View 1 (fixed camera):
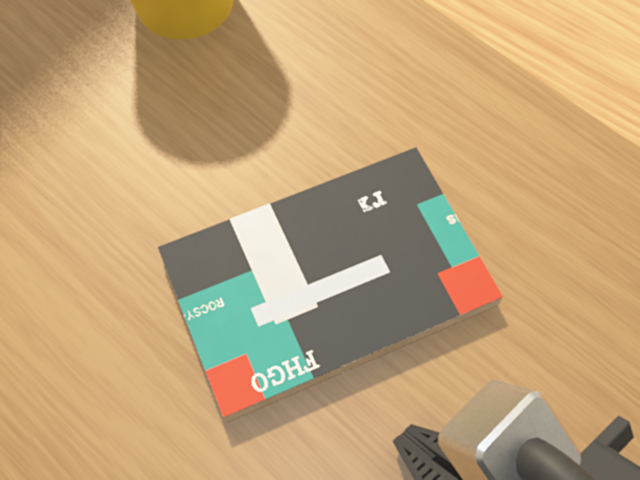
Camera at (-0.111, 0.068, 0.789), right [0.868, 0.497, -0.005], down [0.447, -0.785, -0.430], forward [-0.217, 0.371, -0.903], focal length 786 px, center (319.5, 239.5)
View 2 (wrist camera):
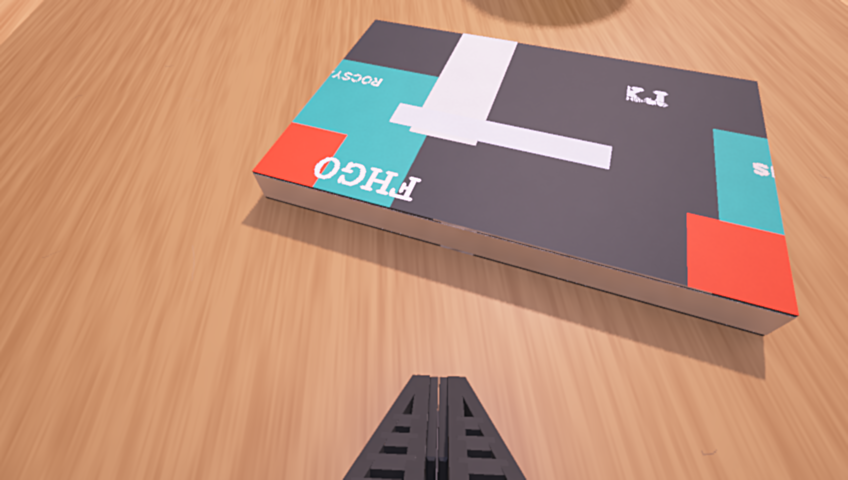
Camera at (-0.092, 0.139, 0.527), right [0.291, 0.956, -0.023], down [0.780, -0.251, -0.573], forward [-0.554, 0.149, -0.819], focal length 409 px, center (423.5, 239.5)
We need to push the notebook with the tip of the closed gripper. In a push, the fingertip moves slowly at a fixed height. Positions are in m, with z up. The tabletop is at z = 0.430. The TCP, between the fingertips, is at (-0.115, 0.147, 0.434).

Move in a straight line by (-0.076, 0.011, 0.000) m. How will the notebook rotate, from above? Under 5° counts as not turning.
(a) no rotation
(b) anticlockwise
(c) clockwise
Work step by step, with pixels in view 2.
The push goes from (438, 390) to (398, 152).
In view 2, it goes mostly up.
The center of mass is at (519, 137).
The push's line passes left of the center of mass.
Pushing up, left of the center of mass, turns it clockwise.
Answer: c
